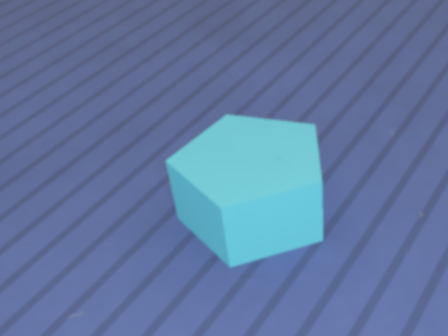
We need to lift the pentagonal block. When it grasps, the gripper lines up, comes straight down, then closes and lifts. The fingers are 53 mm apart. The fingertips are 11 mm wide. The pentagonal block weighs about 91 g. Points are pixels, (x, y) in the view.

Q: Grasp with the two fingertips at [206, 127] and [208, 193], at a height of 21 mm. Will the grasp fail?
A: Yes.
